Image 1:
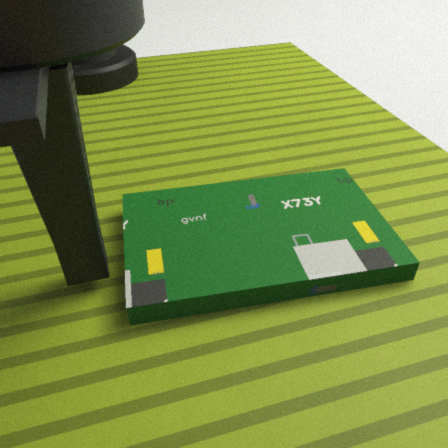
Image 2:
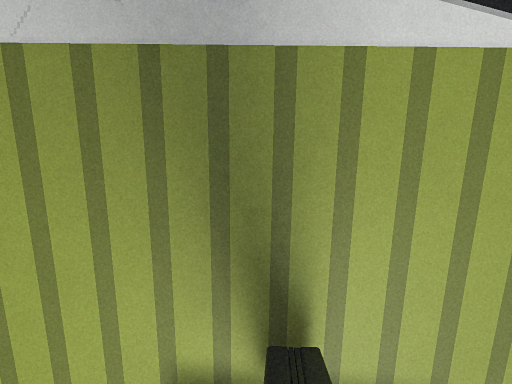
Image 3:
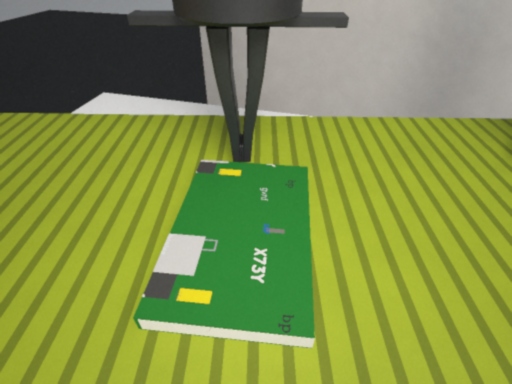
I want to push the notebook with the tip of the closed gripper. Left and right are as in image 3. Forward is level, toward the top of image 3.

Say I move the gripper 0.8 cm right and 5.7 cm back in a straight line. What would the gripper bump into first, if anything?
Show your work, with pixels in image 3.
Path of the gripper's tip: [242, 155] to [251, 202]
Height above the table: 0.6 cm to 0.6 cm
After 0.9 cm, a finger hits the notebook at [234, 162].
Answer: The notebook
